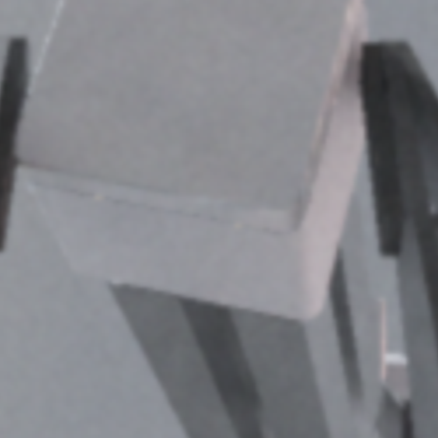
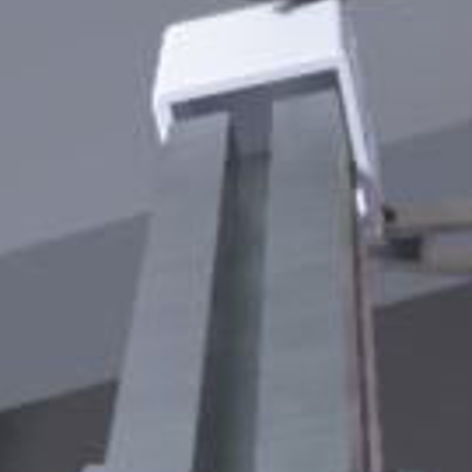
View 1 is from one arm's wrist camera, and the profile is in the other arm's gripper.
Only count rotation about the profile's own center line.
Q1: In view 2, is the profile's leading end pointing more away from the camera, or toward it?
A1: away

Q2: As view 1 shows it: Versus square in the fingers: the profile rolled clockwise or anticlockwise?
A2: clockwise

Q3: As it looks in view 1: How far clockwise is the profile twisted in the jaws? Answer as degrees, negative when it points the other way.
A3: +14
